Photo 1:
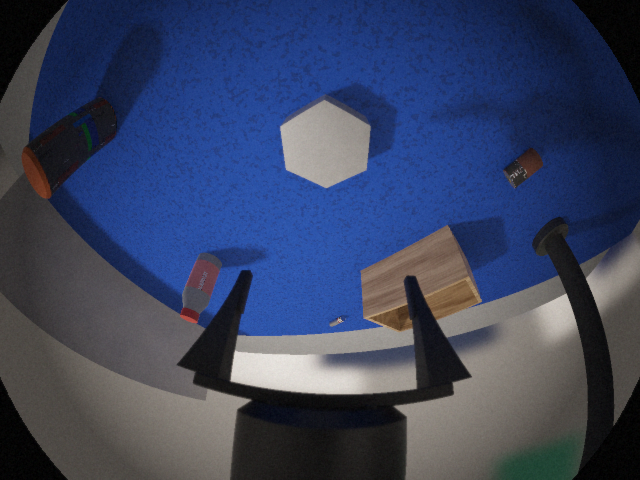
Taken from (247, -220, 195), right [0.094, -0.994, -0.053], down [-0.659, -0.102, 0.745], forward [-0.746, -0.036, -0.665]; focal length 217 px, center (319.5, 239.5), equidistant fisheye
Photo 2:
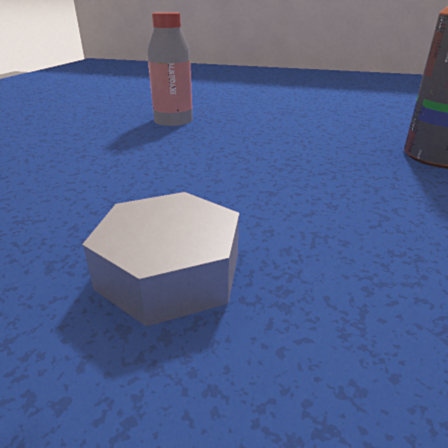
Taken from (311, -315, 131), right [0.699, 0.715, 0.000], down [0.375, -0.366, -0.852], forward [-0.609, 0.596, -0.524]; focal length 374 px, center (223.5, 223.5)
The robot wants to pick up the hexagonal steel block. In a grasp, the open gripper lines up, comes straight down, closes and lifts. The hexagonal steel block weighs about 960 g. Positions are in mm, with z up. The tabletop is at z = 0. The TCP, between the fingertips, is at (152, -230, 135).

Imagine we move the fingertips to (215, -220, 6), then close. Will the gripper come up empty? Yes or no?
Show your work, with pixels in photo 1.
Open fingertips: (279, 96) and (378, 97)
Their height above the table: 6 mm
Way in: clear.
The fingers overlap it by 23 mm from their tips.
They meet a corner or a slope.
That's too steep for friction to hold.
Answer: Yes

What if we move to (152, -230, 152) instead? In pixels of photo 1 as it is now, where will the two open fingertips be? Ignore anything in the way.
(245, 299) and (409, 305)

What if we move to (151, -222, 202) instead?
(208, 393) and (401, 409)

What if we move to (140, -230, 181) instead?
(238, 359) and (405, 366)

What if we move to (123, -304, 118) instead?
(368, 285) and (465, 282)
